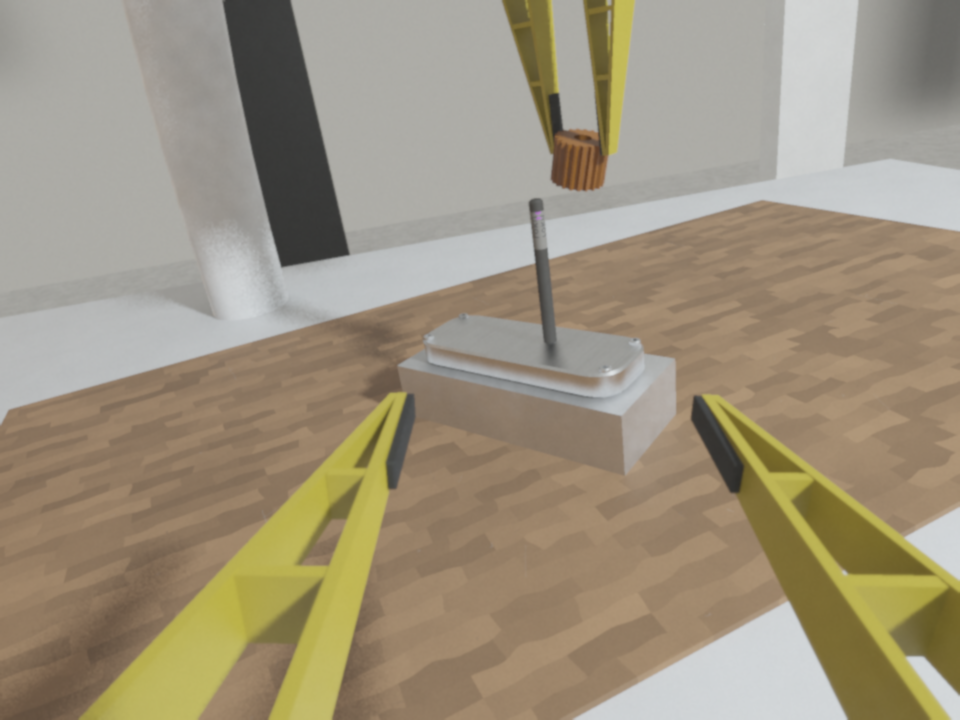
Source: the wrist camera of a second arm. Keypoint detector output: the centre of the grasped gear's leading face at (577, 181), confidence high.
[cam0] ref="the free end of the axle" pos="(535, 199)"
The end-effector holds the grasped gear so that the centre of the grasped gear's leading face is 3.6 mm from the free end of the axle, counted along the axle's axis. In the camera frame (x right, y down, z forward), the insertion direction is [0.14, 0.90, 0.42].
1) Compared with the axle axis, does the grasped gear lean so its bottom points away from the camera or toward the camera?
away
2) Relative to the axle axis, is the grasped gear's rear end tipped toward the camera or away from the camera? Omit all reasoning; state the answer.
toward
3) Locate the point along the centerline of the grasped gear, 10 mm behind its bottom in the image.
(580, 155)
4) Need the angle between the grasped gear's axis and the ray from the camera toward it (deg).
69°
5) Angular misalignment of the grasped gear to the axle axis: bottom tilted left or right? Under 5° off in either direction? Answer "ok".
left
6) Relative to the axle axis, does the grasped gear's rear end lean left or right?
right
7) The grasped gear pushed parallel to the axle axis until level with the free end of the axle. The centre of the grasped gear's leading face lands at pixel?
(577, 190)
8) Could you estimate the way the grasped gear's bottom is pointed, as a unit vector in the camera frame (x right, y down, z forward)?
[-0.04, 0.79, 0.61]
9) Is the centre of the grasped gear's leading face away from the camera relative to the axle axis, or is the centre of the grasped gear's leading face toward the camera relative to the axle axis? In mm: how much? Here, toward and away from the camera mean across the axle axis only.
away, 6.6 mm
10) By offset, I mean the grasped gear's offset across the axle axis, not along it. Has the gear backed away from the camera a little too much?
Yes
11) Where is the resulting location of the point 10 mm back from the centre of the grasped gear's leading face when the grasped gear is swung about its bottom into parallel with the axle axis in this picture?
(575, 154)
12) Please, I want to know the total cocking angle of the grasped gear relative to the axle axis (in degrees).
16°
